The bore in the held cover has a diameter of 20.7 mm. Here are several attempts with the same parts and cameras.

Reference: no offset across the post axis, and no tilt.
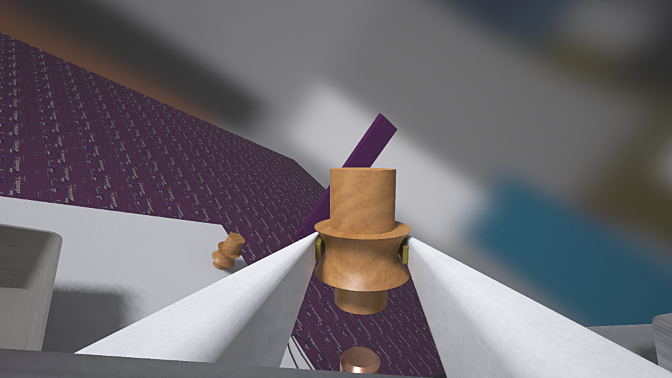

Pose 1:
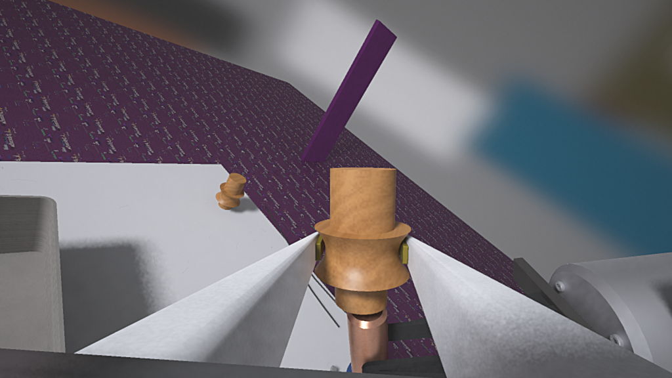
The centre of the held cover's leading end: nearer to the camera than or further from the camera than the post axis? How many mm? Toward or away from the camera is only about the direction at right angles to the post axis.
Further, 0.1 mm
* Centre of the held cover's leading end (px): [360, 301]
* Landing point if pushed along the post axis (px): [361, 309]
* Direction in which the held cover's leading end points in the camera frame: [-0.01, 0.99, 0.10]

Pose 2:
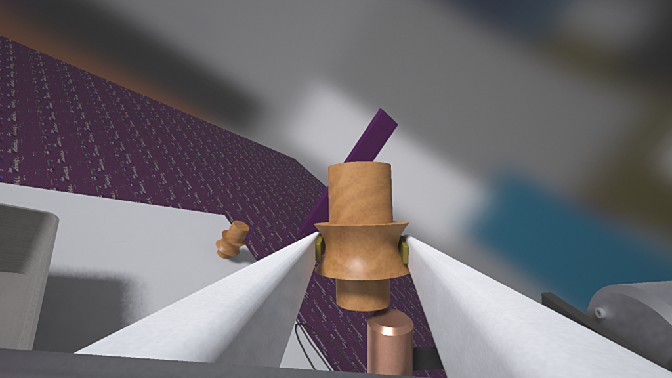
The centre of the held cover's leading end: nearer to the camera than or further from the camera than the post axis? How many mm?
Further, 7.3 mm
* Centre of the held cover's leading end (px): [363, 302]
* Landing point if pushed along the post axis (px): [363, 307]
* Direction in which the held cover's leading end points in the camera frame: [0.02, 1.00, -0.07]
